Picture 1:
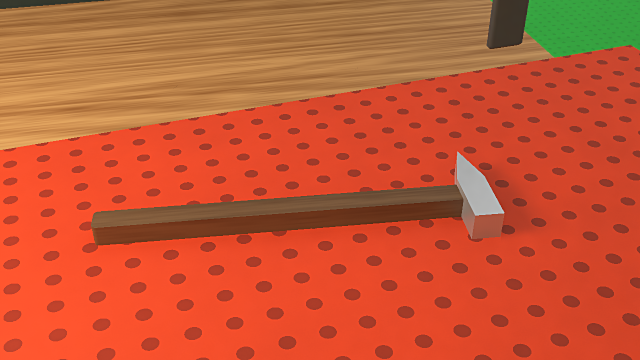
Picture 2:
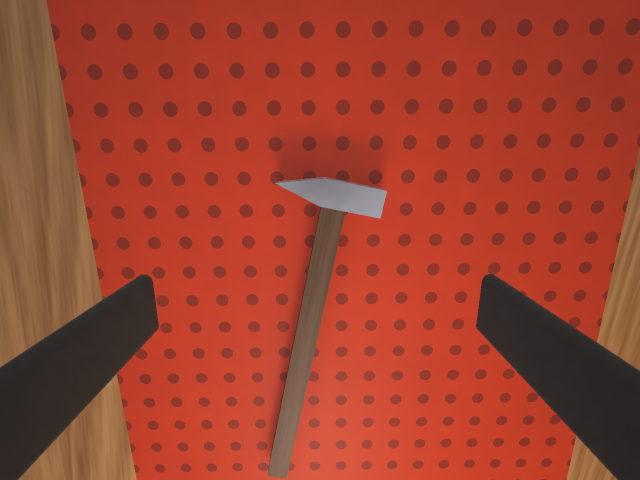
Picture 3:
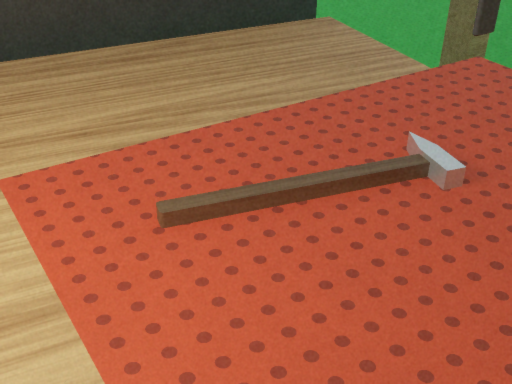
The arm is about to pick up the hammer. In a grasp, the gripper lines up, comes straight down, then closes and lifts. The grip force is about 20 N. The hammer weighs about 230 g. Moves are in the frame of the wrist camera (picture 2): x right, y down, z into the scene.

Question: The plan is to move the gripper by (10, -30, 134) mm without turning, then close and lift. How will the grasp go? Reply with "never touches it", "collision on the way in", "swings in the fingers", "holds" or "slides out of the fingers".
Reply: holds

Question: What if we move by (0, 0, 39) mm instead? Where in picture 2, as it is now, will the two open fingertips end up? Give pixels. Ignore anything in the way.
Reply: (199, 286) and (436, 285)

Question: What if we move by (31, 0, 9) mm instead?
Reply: (253, 297) and (549, 297)
